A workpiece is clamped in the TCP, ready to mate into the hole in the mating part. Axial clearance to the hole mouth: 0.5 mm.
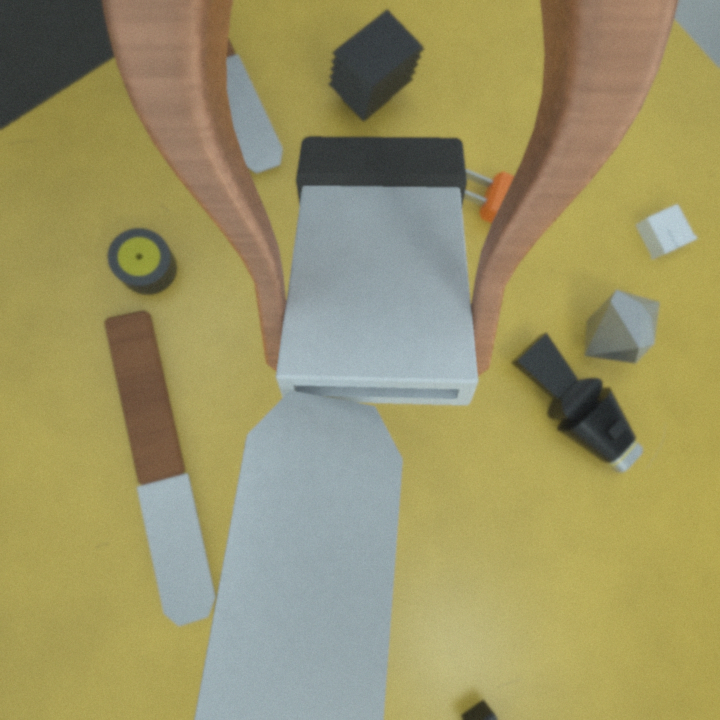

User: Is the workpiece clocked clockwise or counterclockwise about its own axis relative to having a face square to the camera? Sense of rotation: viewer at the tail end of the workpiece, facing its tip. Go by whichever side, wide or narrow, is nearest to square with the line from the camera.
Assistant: Clockwise
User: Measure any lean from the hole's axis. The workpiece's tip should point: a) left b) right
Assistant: a
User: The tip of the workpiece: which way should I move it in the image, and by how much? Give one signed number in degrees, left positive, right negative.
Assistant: 4°
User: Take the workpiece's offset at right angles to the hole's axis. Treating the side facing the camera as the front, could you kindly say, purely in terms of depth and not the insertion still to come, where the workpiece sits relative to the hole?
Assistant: Behind it
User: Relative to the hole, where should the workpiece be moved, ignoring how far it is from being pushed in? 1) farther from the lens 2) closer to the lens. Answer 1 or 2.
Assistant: 2
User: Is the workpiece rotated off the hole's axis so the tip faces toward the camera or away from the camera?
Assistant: Toward
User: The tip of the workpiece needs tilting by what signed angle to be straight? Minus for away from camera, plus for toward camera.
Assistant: -11°
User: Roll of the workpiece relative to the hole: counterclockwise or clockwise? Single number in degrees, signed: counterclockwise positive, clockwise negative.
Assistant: -18
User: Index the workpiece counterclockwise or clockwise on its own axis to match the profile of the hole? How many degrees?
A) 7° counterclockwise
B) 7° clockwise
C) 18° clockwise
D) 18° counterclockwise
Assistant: D
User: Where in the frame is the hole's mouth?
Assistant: (376, 392)
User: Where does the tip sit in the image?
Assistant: (332, 399)
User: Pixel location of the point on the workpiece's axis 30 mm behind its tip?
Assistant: (306, 603)
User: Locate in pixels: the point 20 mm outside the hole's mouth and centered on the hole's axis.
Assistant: (373, 521)
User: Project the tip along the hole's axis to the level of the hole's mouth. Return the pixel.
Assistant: (332, 396)
